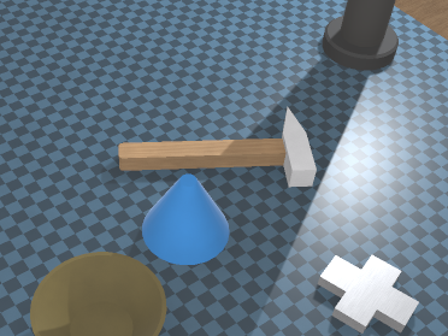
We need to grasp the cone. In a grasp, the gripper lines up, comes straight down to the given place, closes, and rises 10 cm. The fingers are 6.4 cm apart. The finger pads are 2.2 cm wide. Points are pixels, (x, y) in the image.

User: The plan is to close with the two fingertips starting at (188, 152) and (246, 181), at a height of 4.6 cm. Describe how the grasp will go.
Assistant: The fingers miss it, and close on air.
